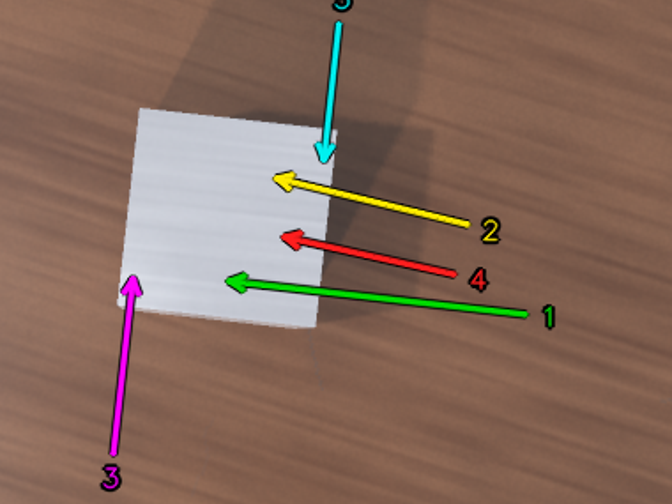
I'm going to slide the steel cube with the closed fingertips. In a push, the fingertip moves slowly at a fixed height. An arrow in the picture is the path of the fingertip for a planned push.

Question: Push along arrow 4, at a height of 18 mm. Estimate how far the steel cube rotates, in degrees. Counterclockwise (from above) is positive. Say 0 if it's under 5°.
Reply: 0
